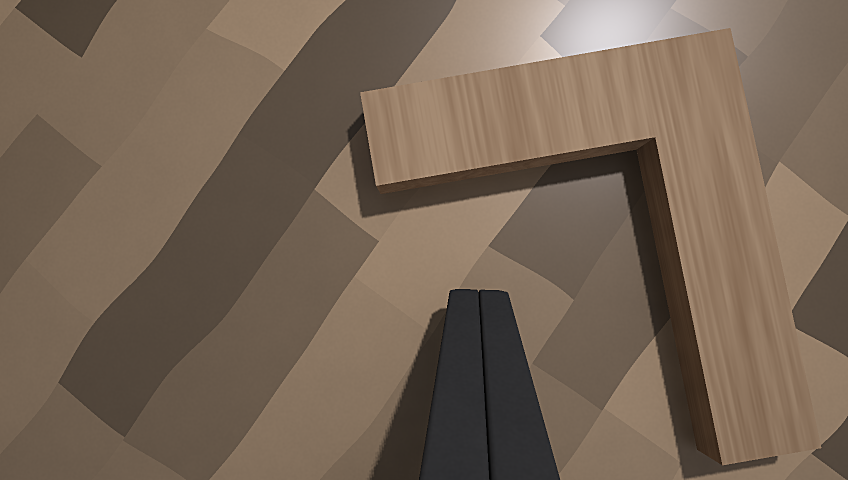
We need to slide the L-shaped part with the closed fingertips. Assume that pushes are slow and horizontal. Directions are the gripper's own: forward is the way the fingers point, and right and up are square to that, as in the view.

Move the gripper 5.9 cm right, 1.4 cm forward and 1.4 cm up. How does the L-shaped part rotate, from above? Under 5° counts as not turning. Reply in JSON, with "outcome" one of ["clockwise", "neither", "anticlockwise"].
{"outcome": "anticlockwise"}

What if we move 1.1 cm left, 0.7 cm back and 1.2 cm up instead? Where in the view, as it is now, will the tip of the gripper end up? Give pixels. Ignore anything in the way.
[428, 286]

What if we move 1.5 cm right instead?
[544, 305]
